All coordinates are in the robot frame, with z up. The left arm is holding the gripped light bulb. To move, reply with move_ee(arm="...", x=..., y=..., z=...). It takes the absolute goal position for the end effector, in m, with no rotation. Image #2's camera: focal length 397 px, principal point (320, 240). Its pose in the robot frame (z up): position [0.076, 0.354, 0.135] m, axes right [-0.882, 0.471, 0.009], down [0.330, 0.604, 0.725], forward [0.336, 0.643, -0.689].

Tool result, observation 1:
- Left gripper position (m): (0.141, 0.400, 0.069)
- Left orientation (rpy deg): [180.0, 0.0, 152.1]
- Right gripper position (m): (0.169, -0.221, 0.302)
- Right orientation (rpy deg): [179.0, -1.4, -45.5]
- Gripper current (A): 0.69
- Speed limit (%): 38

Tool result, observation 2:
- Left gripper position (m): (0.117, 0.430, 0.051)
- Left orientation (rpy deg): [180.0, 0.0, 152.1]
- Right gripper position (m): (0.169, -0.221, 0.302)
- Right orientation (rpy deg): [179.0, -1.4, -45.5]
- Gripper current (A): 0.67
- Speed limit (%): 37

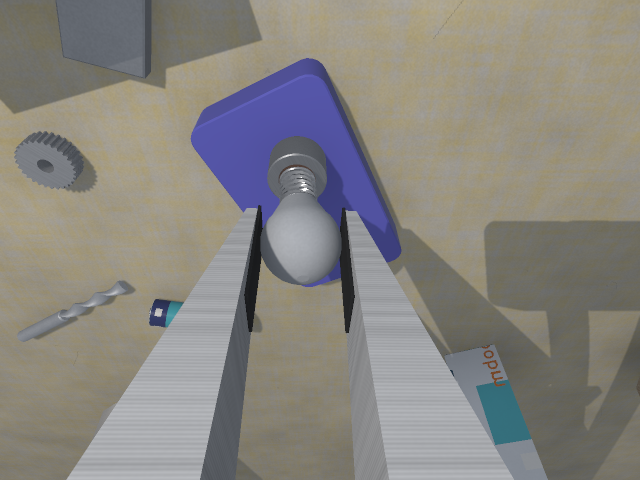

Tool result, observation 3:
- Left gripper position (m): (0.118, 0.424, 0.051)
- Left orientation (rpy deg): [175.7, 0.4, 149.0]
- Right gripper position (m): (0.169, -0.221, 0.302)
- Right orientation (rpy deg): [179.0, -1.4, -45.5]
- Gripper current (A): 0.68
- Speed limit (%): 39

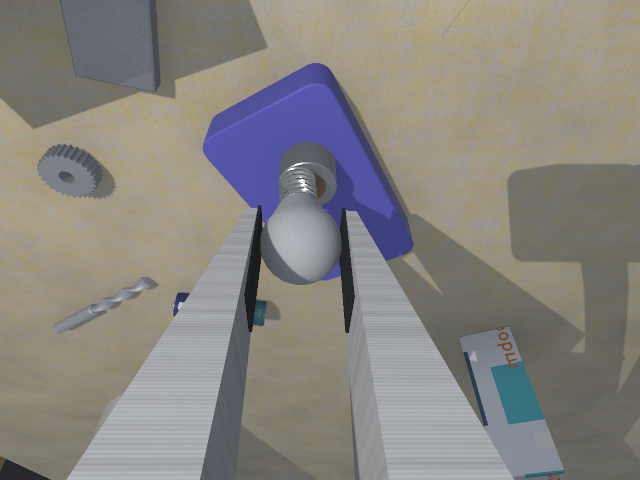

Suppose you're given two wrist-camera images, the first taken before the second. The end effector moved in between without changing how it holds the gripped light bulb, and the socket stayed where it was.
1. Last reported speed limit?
39%
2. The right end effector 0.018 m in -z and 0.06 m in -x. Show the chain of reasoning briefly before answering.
Now at (0.169, -0.221, 0.302)
Move by (-0.060, 0.000, -0.018)
x: 0.169 - 0.060 = 0.109
y: -0.221 + 0.000 = -0.221
z: 0.302 - 0.018 = 0.284
So: move_ee(arm="right", x=0.109, y=-0.221, z=0.284)
